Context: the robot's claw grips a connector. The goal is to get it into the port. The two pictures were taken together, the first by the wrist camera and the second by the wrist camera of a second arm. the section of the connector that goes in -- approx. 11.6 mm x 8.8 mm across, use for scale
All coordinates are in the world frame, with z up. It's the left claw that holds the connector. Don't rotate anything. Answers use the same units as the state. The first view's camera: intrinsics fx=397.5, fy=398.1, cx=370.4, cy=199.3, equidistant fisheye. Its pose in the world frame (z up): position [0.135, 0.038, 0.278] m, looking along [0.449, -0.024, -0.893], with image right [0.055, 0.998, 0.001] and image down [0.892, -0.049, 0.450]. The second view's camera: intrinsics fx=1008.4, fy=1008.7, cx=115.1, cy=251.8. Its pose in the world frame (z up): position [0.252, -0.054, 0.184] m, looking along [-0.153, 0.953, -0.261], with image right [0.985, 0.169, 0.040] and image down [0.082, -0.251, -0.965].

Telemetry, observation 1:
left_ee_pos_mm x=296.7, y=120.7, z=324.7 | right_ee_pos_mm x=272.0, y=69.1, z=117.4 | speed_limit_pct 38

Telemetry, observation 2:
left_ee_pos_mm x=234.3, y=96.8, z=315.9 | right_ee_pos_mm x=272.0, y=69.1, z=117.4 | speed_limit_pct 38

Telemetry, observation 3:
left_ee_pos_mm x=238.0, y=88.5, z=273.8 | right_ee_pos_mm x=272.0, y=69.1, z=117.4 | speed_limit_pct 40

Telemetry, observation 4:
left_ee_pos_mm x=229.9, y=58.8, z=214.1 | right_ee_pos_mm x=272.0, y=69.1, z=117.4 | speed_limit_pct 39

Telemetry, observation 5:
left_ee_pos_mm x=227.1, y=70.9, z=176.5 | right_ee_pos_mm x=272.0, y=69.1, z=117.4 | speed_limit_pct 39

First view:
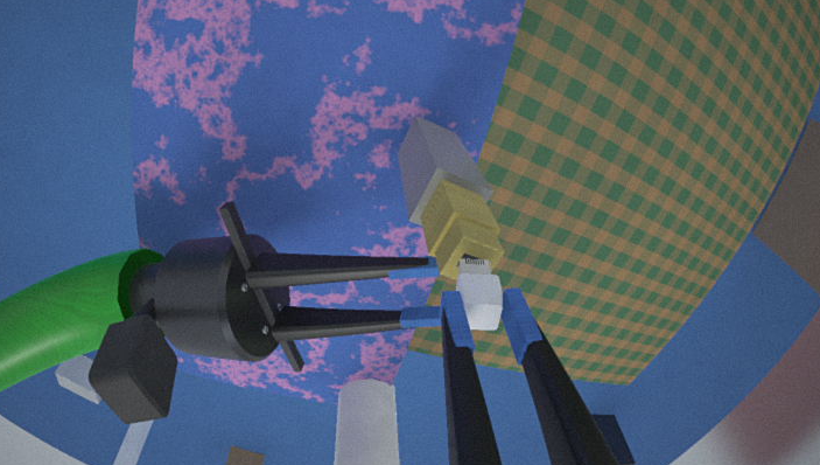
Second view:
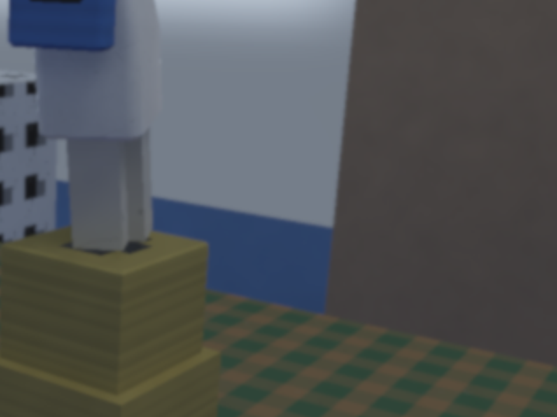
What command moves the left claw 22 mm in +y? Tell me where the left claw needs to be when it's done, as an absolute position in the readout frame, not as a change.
x=227.1, y=92.9, z=176.5

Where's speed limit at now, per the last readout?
39%

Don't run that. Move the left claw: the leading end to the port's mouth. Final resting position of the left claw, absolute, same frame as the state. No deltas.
x=227.0, y=70.8, z=175.4
